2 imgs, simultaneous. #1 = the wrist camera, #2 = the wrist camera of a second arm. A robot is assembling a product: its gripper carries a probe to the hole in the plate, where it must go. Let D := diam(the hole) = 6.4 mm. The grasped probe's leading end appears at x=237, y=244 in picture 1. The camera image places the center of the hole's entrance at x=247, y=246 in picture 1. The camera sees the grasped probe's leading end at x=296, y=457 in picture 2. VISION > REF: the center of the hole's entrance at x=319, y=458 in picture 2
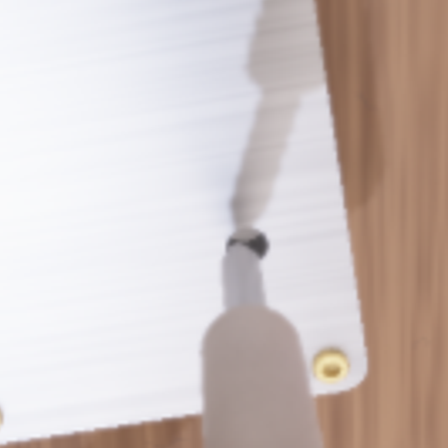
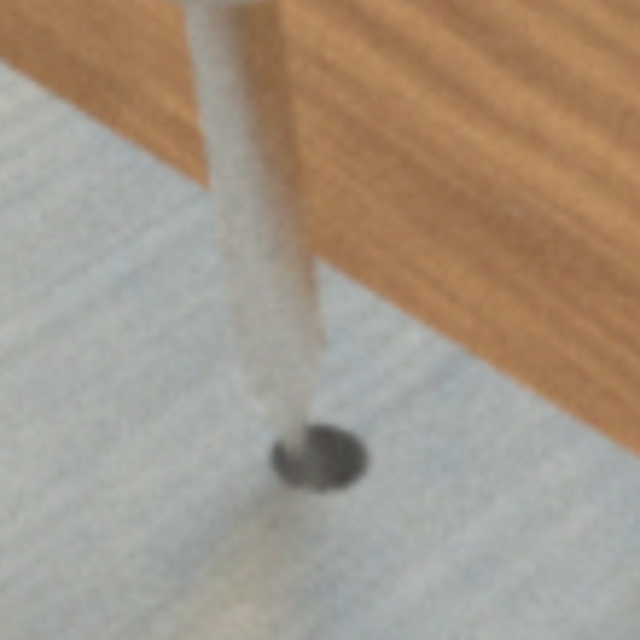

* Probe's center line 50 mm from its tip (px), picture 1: x=257, y=404
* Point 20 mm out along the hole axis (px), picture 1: x=259, y=328
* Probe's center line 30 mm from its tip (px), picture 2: x=237, y=41
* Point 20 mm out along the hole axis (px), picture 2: x=333, y=215
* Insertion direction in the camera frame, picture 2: [0.00, 0.78, 0.62]
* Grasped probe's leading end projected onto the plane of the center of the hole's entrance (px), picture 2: x=296, y=461
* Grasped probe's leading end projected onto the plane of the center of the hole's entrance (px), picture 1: x=237, y=243

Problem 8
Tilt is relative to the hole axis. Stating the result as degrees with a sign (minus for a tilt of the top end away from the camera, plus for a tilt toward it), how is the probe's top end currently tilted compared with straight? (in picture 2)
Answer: -8°

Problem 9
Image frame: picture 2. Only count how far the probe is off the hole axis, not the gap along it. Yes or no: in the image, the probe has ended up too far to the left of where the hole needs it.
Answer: Yes

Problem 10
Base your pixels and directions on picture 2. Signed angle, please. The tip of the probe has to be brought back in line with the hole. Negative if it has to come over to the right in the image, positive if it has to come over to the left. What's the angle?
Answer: 9°
